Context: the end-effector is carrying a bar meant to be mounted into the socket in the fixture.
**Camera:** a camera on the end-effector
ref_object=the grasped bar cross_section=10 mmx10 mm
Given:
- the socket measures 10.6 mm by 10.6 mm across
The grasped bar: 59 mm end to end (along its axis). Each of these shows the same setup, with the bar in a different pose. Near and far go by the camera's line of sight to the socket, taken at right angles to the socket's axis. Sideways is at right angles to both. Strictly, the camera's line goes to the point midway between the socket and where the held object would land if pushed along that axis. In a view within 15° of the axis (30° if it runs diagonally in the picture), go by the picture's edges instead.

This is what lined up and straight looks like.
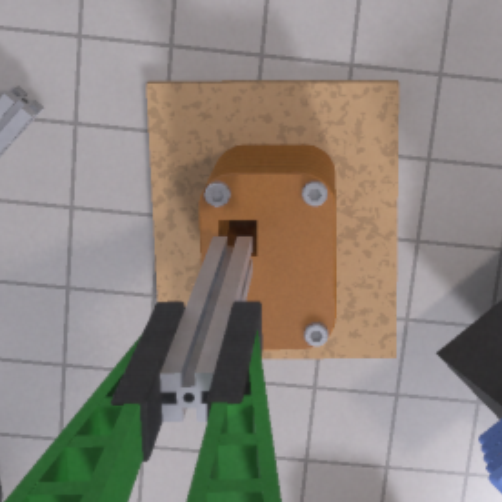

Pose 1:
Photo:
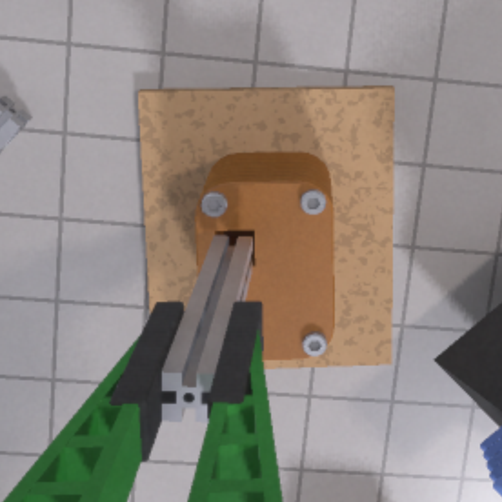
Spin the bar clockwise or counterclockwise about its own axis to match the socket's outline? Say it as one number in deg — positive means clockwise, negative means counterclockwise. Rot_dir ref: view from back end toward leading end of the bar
-3
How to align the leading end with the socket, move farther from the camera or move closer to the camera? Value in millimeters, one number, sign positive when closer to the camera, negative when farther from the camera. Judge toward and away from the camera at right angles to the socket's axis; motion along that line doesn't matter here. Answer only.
-1.5
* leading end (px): x=233, y=254

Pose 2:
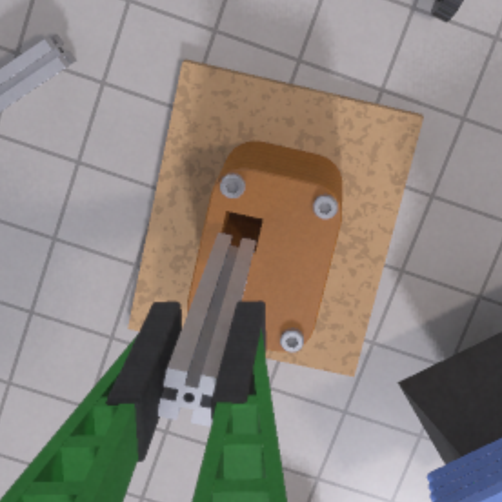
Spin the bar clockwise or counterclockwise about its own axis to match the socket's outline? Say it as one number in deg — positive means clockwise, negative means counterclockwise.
0
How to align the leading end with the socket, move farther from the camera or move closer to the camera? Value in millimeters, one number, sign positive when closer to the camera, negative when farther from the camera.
-0.1
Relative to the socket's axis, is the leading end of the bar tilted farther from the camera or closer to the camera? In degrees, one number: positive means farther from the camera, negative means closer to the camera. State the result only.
0
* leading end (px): x=233, y=254

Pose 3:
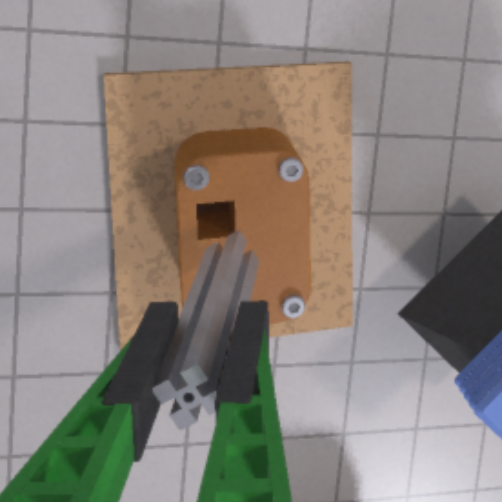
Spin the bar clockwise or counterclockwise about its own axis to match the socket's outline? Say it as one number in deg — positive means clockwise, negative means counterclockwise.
29
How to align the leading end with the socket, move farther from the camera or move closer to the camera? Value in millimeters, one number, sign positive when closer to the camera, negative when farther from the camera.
3.8
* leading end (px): x=233, y=254

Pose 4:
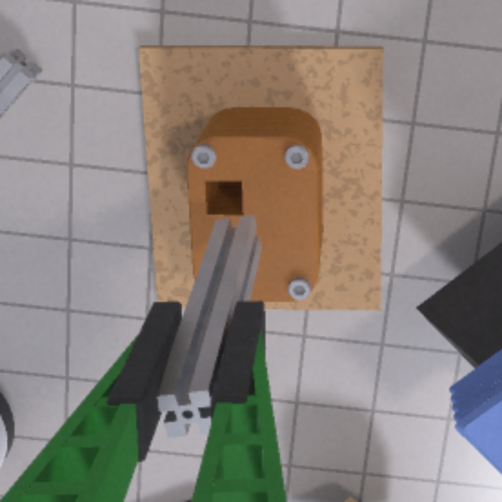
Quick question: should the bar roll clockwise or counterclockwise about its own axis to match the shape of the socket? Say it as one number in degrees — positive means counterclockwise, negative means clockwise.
-9
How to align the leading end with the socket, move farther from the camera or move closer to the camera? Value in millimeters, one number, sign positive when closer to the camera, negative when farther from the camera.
-2.9
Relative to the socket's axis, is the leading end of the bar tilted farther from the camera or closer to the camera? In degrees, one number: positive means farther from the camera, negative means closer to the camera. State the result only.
-5
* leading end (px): x=239, y=233

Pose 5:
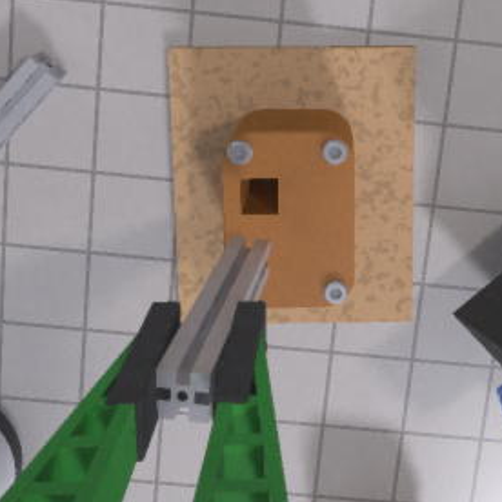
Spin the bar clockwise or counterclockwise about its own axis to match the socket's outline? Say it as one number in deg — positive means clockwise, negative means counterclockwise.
-4
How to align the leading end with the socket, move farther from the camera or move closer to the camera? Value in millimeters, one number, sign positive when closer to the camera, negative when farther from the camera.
10.1
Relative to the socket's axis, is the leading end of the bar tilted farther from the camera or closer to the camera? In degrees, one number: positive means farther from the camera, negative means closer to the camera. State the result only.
-2
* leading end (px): x=250, y=255

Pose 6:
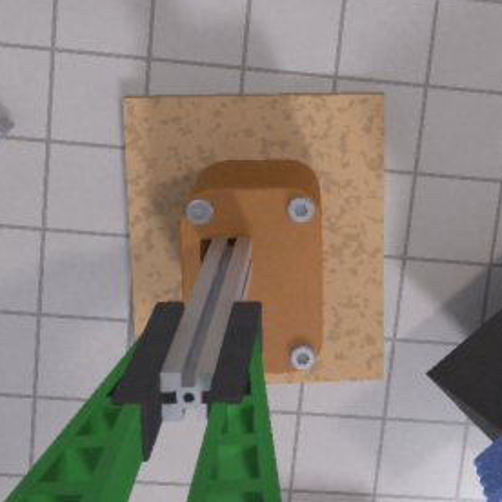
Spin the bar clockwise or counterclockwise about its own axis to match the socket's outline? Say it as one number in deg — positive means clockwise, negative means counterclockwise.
0
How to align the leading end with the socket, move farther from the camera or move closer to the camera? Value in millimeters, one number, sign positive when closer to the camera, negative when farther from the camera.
-2.2
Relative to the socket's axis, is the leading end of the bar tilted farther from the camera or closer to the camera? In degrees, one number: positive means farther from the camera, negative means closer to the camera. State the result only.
-2
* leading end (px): x=233, y=254

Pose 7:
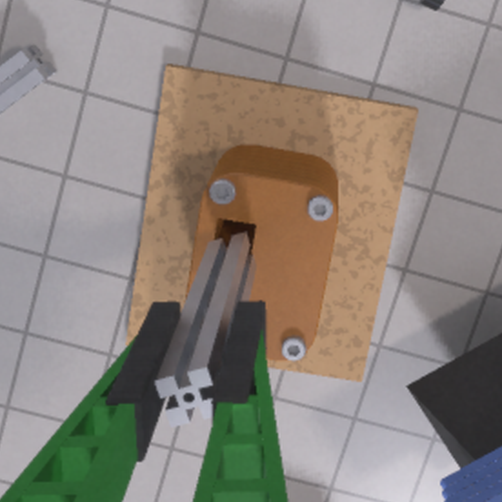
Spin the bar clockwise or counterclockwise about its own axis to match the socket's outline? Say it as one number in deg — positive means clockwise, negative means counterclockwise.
26
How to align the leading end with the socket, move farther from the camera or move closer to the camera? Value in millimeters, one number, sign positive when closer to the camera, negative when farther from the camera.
1.0
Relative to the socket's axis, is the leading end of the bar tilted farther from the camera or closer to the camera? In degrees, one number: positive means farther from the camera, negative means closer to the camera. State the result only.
0
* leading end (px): x=233, y=254
